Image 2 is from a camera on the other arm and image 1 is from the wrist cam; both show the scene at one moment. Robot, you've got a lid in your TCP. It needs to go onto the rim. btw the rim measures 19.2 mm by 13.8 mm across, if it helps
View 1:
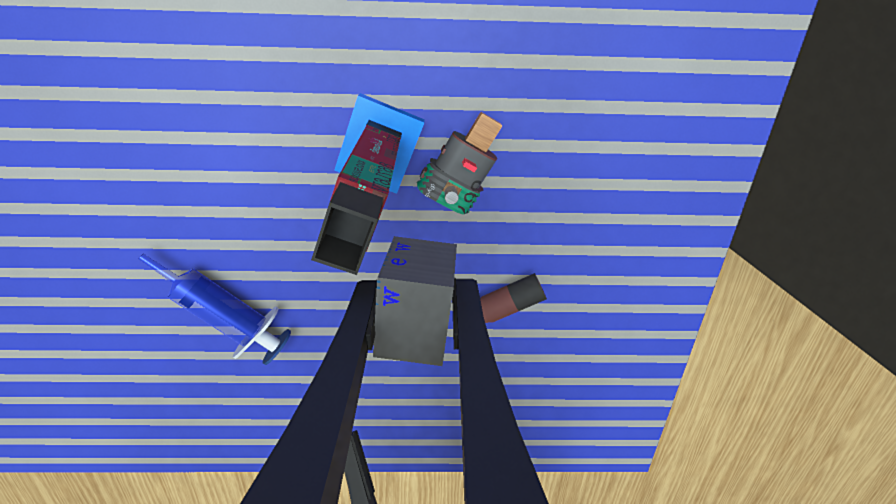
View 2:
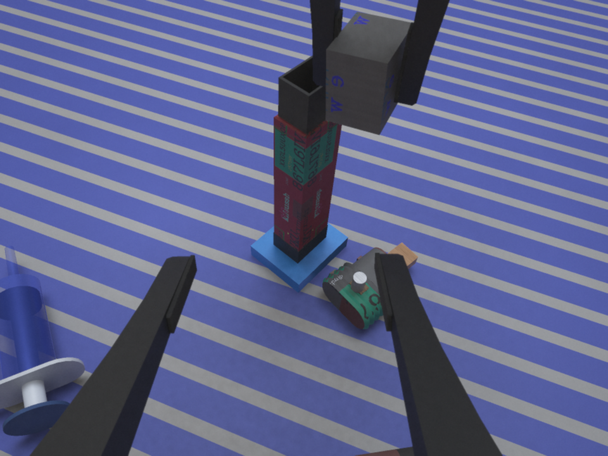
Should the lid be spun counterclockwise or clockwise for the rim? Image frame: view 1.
Clockwise
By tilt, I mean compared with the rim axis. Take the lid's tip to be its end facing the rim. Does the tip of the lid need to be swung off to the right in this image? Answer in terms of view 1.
No.
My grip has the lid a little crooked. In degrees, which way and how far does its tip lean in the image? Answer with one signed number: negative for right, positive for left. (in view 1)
-6°
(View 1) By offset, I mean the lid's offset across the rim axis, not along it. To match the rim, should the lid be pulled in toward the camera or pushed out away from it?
Pulled in
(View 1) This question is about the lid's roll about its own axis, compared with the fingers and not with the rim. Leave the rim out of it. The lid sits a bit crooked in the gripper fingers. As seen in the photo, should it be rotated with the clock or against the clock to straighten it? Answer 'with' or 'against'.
against
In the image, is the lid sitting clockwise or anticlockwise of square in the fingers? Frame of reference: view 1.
clockwise
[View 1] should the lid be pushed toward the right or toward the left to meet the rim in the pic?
toward the left
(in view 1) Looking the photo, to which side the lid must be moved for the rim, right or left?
Left
